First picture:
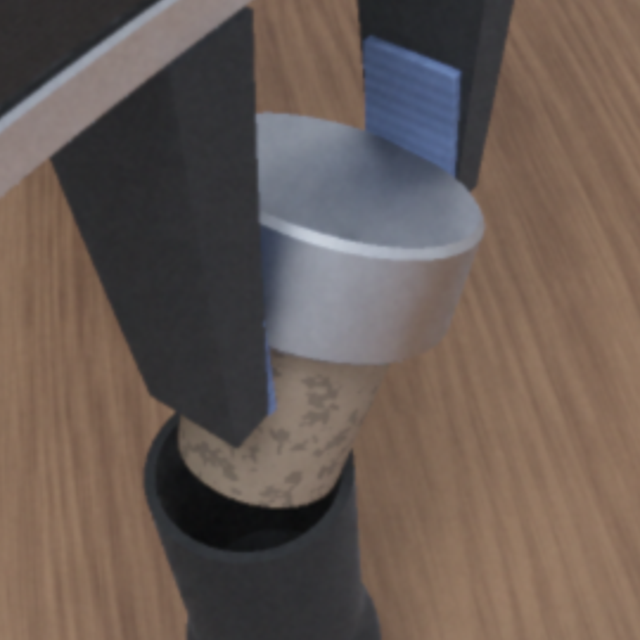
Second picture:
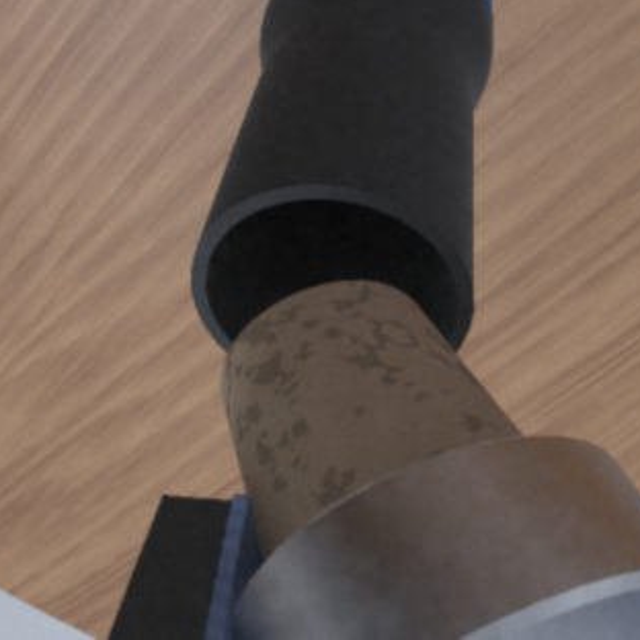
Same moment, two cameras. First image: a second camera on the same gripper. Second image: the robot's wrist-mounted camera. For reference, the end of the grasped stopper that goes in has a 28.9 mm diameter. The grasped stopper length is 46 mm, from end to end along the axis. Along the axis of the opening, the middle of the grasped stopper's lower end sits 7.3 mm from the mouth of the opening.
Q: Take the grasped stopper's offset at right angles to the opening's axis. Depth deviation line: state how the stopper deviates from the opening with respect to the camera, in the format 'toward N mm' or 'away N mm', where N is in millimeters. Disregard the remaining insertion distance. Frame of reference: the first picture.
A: toward 2.2 mm
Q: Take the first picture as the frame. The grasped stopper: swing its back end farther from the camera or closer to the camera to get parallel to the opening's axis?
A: closer
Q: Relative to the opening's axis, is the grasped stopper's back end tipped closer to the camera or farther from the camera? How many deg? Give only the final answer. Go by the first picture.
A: farther, 16°
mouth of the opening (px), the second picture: [330, 301]
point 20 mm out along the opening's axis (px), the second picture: [309, 431]
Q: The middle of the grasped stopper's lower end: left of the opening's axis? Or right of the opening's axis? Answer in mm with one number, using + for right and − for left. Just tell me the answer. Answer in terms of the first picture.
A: 2.1
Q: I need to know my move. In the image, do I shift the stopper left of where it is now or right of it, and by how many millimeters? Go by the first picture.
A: Left of it, 2.1 mm
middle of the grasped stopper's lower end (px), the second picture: [326, 364]
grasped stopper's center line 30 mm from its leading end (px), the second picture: [435, 577]
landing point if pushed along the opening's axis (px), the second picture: [333, 320]
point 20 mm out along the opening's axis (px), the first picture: [233, 392]
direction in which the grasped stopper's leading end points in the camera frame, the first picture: [-0.31, 0.82, 0.48]
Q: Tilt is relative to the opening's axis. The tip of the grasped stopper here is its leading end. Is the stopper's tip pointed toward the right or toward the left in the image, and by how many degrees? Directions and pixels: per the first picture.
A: Toward the left, 20°
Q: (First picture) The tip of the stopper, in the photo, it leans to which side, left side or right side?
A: left
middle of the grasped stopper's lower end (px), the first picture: [259, 452]
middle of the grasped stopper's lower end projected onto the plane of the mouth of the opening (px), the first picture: [263, 478]
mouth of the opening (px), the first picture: [248, 468]
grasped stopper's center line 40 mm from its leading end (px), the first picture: [326, 217]
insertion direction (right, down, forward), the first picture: [-0.04, 0.62, 0.78]
